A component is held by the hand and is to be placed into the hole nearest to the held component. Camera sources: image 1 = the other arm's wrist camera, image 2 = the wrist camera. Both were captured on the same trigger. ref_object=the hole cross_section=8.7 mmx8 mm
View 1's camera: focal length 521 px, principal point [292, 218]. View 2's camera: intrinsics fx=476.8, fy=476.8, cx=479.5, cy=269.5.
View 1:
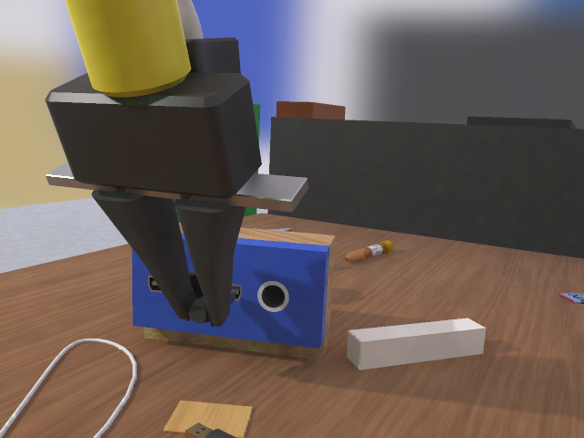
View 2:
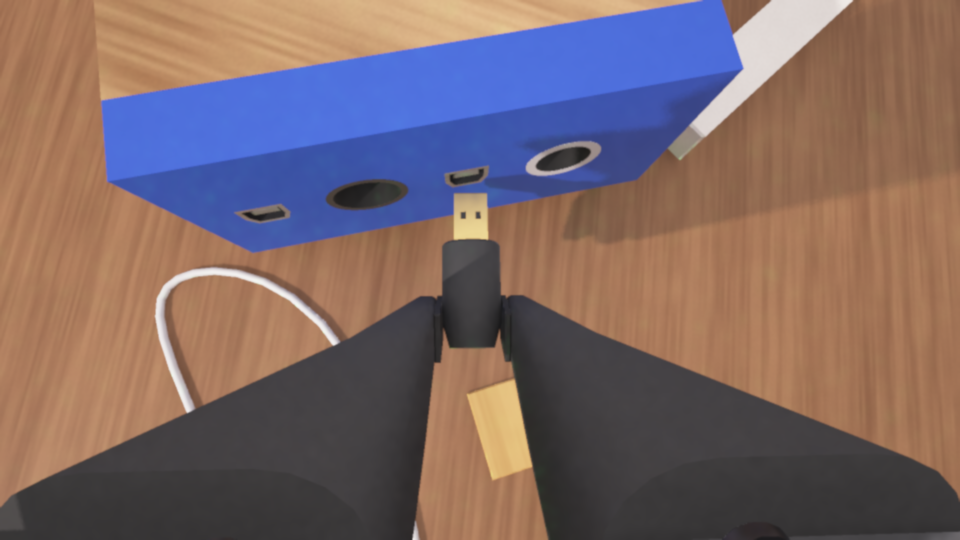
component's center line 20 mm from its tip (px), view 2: [471, 276]
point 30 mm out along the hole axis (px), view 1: [217, 308]
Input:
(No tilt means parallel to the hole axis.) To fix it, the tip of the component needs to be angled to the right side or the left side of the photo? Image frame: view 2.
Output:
It needs to be angled to the left side.
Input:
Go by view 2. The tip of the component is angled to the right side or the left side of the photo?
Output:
It is angled to the right side.
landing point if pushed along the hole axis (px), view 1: [232, 292]
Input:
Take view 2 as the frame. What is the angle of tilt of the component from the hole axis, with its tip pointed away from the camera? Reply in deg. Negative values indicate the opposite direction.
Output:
1
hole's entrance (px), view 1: [233, 292]
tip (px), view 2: [470, 197]
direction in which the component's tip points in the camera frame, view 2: [-0.02, -0.98, 0.18]
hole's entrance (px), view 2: [466, 177]
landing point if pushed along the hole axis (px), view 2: [465, 177]
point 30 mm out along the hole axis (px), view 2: [491, 293]
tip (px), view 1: [230, 294]
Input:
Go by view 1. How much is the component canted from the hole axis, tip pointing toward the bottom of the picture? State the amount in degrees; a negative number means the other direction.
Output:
1
